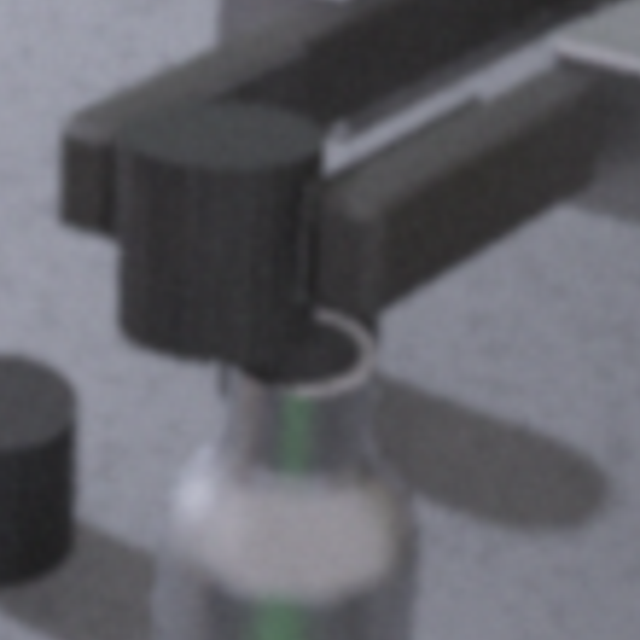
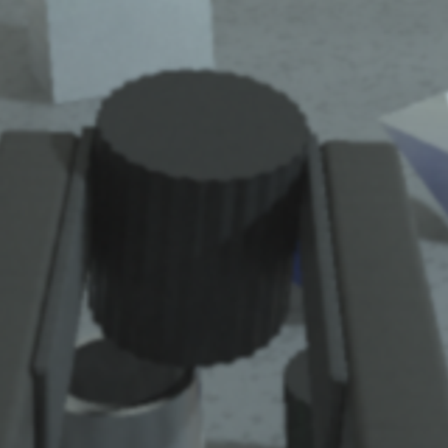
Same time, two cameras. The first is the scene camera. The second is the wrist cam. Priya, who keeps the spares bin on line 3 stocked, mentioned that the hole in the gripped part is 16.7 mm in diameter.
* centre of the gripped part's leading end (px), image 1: (216, 327)
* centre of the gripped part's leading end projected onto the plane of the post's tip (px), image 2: (190, 330)
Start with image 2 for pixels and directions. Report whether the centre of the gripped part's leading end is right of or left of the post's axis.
right
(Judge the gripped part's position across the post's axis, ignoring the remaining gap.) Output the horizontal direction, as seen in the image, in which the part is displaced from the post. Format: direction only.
right
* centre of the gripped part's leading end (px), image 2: (188, 298)
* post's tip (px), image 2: (120, 367)
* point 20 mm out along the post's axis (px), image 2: (107, 173)
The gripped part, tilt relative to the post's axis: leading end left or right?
left
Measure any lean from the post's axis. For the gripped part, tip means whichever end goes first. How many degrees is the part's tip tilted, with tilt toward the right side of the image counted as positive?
-6.3°
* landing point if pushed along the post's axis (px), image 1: (215, 355)
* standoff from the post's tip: 3.4 mm
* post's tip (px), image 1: (303, 349)
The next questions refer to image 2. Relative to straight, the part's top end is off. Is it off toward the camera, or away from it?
toward
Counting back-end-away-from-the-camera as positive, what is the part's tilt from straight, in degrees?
-10.4 degrees
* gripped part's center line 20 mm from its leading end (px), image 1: (223, 141)
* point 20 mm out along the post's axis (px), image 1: (314, 183)
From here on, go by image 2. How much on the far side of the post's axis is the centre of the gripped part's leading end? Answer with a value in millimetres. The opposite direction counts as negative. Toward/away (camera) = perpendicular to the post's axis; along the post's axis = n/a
+5.8
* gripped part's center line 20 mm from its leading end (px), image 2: (203, 127)
